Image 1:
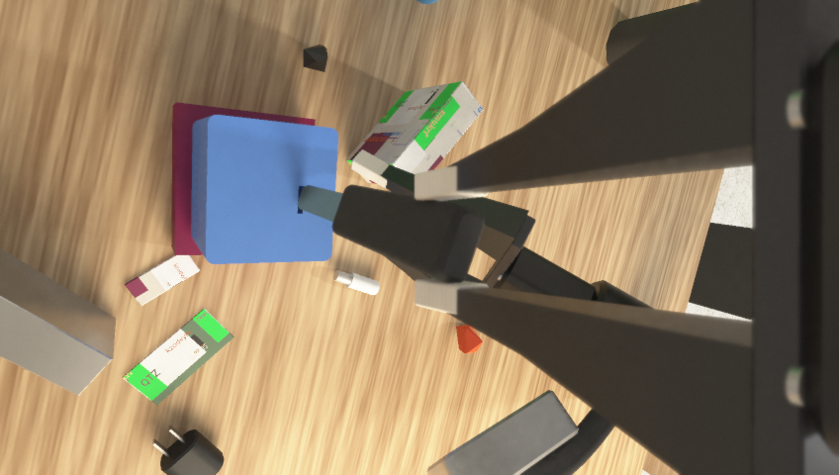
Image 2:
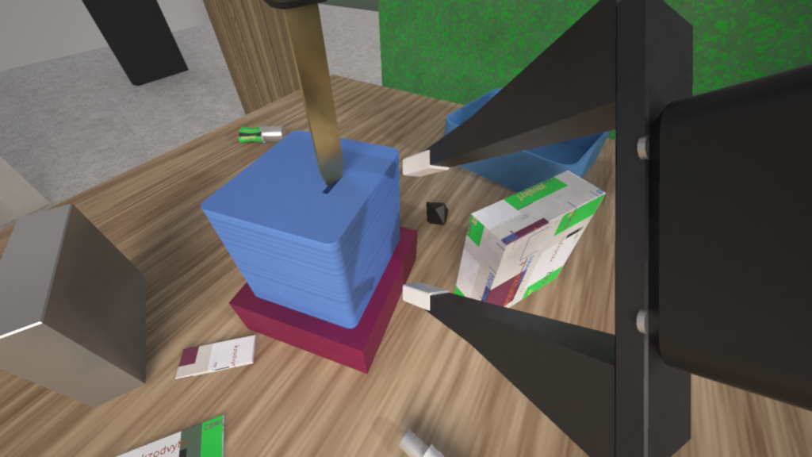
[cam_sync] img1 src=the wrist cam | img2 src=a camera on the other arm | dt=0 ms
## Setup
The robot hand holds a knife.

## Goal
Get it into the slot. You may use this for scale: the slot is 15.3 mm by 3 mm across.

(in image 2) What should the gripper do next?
Twist the knife 17 deg anticlockwise, as seen from its rear end. Shift the knife 1 mm to the left and 2 mm nearer to the camera. Then push it straight in.
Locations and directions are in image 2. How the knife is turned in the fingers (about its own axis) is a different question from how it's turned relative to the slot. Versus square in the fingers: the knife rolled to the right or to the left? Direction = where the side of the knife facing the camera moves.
left
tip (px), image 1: (300, 195)
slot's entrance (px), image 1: (300, 199)
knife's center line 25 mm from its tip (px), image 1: (315, 200)
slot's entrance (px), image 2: (332, 183)
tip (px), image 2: (334, 181)
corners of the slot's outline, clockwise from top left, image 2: (337, 174), (343, 175), (327, 194), (321, 192)
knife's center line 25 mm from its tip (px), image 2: (325, 132)
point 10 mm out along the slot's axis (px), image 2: (329, 166)
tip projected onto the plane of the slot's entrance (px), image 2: (334, 181)
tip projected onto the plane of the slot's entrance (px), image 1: (300, 195)
